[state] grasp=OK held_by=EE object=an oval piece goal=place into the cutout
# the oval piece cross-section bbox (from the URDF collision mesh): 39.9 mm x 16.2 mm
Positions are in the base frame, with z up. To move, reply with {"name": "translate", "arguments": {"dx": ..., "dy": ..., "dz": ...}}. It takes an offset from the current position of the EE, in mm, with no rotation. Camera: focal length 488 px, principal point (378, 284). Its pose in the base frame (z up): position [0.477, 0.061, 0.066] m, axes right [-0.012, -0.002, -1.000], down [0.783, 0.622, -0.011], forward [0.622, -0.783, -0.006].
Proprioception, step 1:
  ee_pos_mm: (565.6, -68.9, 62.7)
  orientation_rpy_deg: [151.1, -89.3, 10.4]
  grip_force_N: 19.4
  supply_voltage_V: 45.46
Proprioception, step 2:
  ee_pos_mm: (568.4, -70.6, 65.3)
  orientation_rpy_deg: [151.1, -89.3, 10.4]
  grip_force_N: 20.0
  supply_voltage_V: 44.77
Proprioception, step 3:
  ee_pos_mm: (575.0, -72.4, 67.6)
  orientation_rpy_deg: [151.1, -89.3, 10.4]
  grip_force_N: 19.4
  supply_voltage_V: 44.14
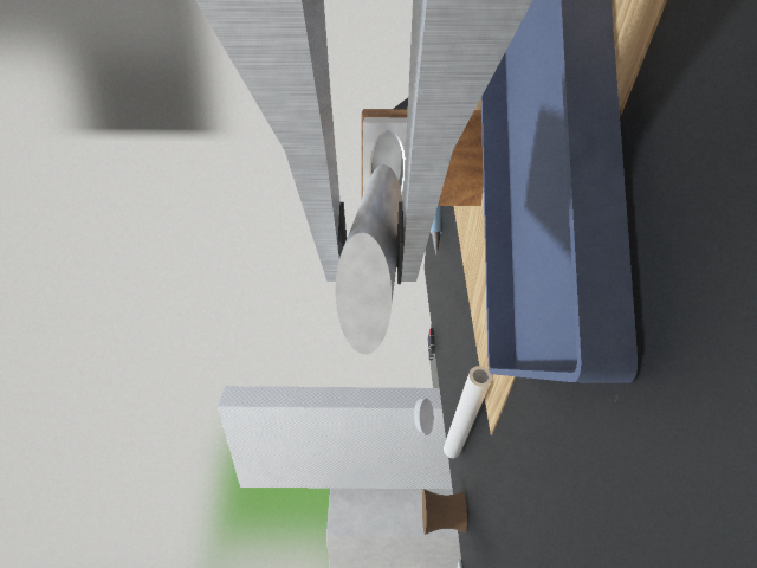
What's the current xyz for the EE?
(575.0, -72.4, 67.6)
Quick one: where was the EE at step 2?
(568.4, -70.6, 65.3)
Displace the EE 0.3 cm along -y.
{"name": "translate", "arguments": {"dx": 0.0, "dy": -3.0, "dz": 0.0}}
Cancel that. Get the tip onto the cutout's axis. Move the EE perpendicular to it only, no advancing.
{"name": "translate", "arguments": {"dx": -2.0, "dy": -0.5, "dz": -2.8}}
